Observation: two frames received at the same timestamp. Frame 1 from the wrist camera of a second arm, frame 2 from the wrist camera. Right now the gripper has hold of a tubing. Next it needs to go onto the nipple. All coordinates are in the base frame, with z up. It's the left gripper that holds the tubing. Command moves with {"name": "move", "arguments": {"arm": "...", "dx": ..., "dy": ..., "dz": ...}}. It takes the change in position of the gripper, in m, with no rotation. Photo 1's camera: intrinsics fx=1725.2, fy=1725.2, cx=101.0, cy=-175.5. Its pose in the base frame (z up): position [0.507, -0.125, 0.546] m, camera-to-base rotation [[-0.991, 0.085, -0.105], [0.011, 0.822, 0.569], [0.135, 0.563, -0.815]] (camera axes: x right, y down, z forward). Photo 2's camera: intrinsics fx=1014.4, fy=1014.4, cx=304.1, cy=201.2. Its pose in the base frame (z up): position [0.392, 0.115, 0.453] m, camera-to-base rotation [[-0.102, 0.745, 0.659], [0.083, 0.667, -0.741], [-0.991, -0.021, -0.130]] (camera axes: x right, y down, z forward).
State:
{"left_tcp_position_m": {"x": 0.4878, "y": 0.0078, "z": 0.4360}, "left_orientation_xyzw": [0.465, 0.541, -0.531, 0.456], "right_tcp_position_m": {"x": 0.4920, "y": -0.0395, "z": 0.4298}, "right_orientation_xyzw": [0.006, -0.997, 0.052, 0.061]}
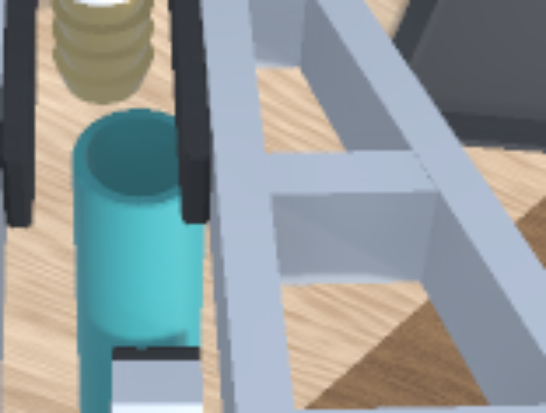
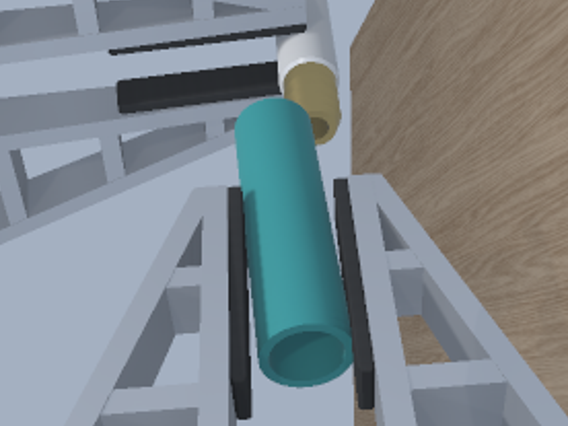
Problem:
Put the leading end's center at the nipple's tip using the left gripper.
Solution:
{"name": "move", "arguments": {"arm": "left", "dx": 0.0022, "dy": -0.0031, "dz": -0.0073}}

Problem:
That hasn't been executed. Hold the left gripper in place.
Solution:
{"name": "move", "arguments": {"arm": "left", "dx": 0.0000, "dy": 0.0000, "dz": 0.0000}}
